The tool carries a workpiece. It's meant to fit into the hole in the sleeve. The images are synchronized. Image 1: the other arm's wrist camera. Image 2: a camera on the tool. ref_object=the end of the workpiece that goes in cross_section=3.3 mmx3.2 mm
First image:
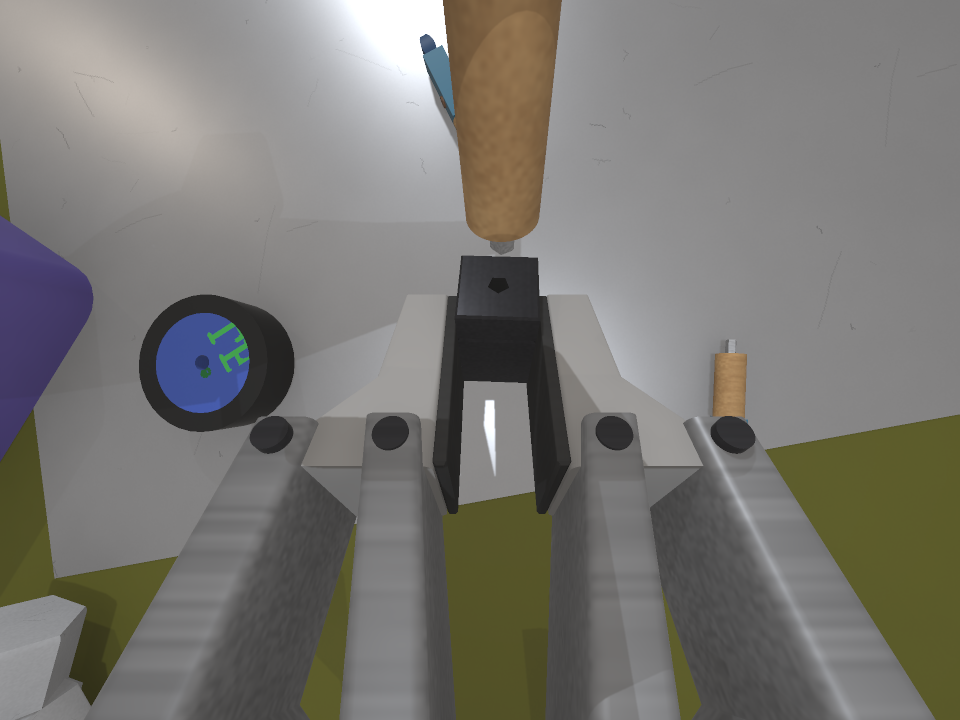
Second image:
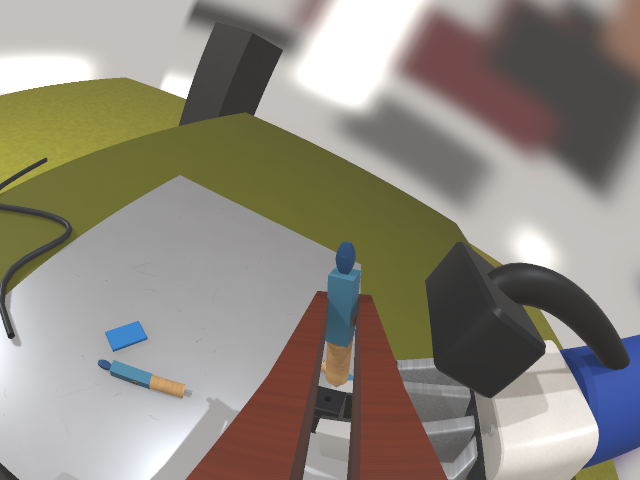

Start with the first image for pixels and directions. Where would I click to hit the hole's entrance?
(498, 284)

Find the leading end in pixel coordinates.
(502, 247)

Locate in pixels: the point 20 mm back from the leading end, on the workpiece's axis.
(502, 75)

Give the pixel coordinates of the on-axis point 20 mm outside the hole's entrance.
(502, 171)

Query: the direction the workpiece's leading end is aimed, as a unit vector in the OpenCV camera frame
[0.04, 0.49, 0.87]

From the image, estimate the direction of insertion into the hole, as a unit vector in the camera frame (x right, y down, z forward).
[0.01, 0.48, 0.87]

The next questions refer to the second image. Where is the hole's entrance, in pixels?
(328, 399)

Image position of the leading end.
(336, 385)

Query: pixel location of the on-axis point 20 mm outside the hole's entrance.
(330, 370)

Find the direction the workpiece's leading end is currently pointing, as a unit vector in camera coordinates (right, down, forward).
[-0.02, 0.93, 0.37]

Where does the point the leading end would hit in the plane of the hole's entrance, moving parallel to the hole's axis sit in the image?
(334, 400)

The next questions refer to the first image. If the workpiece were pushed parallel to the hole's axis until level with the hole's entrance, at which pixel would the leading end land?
(500, 298)

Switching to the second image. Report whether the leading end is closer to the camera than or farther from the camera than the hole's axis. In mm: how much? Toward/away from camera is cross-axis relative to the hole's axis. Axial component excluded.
0 mm

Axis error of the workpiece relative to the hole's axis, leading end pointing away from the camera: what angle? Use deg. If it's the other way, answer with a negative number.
+2

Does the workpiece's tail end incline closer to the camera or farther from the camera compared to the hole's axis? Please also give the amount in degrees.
Closer, 2°

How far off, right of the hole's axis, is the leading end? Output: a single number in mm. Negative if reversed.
+3

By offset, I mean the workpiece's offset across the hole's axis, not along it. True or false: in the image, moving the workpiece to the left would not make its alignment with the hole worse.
True

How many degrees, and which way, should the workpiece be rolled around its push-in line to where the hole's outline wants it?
6° counterclockwise.

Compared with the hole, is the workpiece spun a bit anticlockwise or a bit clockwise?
clockwise

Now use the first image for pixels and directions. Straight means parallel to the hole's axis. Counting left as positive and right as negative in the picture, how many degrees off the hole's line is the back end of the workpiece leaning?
2°
